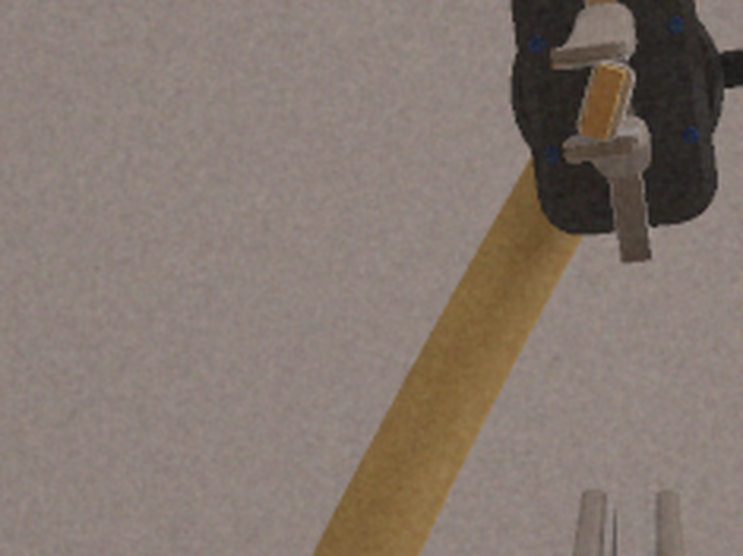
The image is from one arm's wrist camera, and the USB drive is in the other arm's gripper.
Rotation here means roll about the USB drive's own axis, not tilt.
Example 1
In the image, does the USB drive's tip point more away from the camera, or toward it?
toward
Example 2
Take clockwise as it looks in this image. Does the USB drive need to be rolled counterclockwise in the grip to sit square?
yes
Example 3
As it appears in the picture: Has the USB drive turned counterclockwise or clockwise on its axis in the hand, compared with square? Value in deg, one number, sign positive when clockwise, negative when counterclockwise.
+24
